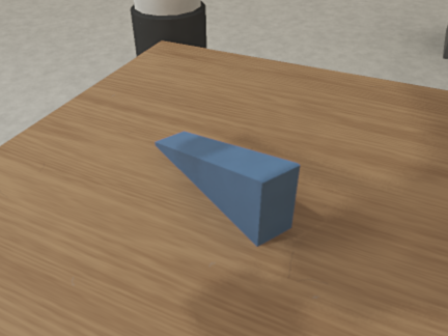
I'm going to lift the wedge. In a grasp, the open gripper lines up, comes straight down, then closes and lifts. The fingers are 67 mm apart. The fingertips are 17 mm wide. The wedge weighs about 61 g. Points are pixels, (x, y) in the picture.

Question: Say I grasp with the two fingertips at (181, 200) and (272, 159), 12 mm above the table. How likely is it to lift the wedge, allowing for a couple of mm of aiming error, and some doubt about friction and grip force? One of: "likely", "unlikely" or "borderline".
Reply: likely
